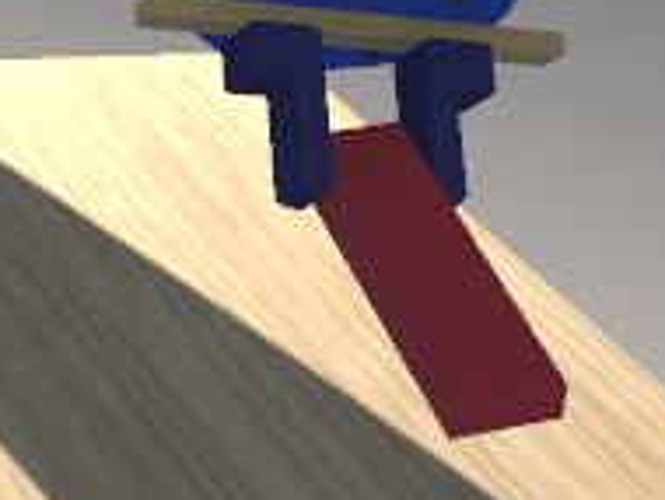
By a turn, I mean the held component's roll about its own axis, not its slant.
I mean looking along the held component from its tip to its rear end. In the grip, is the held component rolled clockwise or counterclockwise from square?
Counterclockwise
